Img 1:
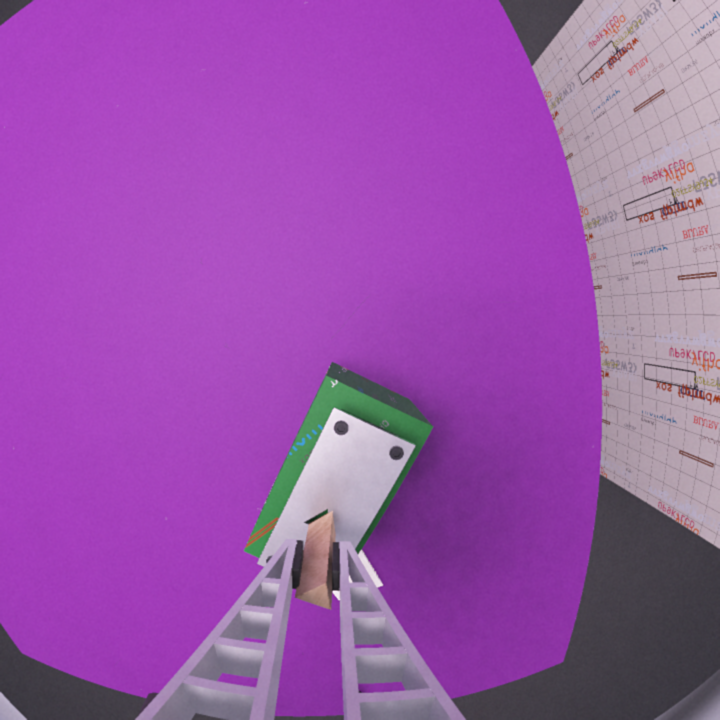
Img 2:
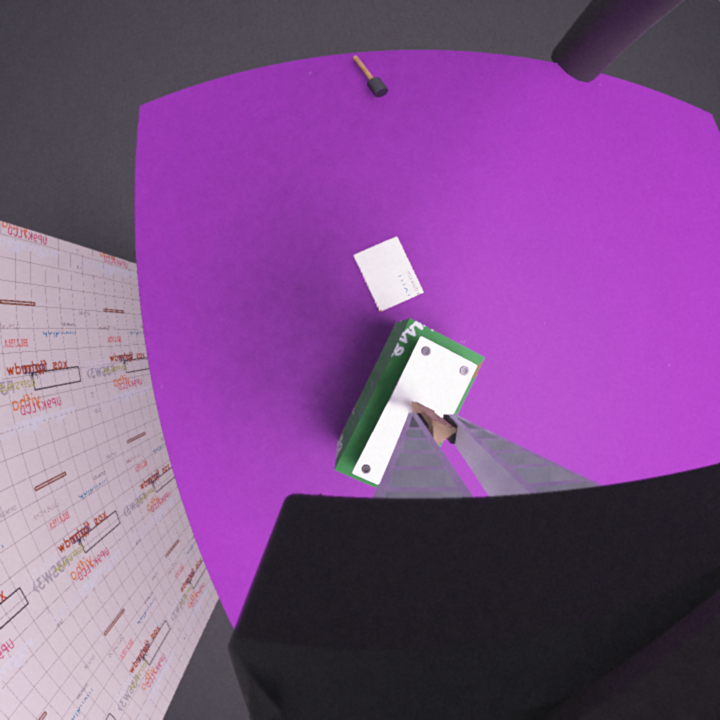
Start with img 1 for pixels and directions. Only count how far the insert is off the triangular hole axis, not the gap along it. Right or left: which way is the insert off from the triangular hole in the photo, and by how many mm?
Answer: Right, 2.1 mm
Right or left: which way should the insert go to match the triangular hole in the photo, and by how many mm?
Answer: Left, 2.1 mm
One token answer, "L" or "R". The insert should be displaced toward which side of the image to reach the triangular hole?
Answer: L
